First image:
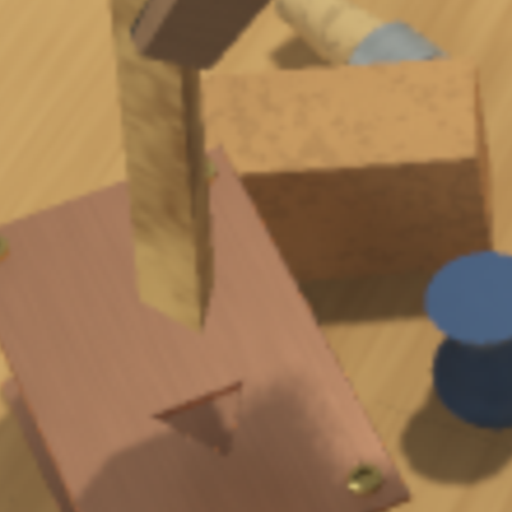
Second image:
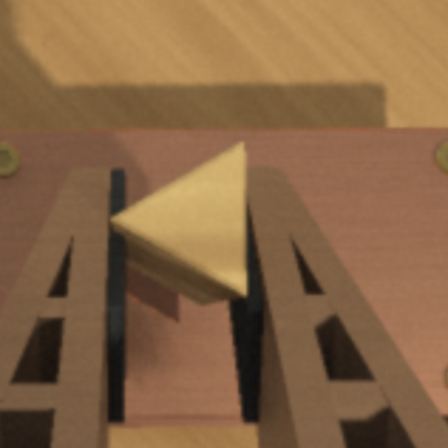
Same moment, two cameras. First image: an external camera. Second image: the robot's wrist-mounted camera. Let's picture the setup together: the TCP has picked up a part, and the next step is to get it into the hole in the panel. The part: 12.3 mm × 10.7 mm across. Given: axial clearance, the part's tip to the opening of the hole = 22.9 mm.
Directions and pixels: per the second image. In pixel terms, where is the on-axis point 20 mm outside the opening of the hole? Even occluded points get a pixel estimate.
(151, 255)
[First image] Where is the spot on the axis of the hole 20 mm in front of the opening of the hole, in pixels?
(185, 337)
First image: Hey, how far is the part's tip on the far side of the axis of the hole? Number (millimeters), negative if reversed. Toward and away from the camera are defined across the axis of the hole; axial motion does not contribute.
+3.8
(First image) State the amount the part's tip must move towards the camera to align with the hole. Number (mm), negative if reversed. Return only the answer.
+3.8
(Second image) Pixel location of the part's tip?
(176, 264)
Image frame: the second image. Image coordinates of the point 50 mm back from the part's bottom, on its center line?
(186, 245)
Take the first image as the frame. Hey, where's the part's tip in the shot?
(185, 305)
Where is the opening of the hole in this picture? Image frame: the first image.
(207, 417)
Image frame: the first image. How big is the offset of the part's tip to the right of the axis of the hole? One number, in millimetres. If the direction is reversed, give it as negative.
+1.3
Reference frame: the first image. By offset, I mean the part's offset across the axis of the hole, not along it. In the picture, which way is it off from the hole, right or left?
right
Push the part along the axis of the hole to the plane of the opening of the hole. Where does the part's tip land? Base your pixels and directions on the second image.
(172, 286)
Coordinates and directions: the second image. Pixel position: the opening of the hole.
(150, 275)
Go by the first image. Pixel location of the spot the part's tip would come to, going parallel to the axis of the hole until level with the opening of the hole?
(210, 397)
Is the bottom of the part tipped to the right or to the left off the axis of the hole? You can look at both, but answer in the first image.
Left
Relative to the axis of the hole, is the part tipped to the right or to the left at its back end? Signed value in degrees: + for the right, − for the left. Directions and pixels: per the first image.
+7
